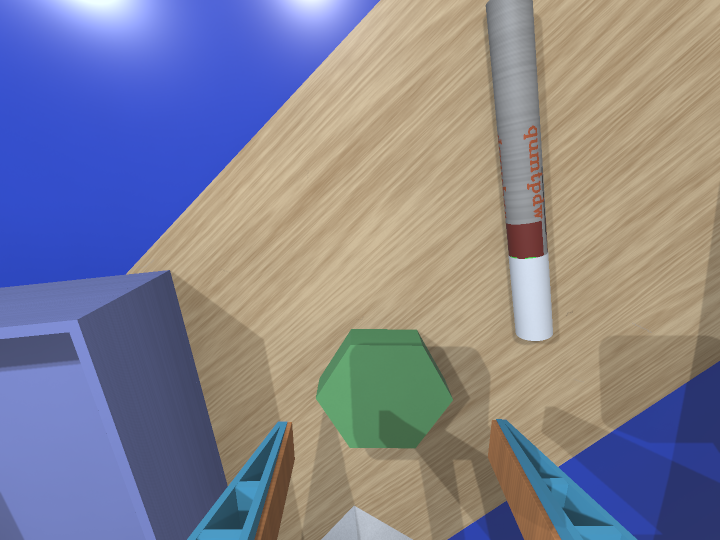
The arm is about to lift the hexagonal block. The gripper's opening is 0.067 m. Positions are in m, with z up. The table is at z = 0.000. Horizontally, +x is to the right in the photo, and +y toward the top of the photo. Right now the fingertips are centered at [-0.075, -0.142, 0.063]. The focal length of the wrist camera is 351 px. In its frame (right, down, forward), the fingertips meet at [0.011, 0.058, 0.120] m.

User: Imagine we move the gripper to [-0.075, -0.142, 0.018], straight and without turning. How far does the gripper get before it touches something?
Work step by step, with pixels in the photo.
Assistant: Path of the gripper's tip: [391, 439] to [383, 368]
Height above the table: 0.063 m to 0.018 m
Nothing is in the way.
Answer: All the way

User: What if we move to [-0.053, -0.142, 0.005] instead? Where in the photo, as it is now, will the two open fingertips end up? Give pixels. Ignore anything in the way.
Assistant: [359, 354] and [493, 352]

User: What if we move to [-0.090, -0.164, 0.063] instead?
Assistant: [255, 491] and [441, 489]
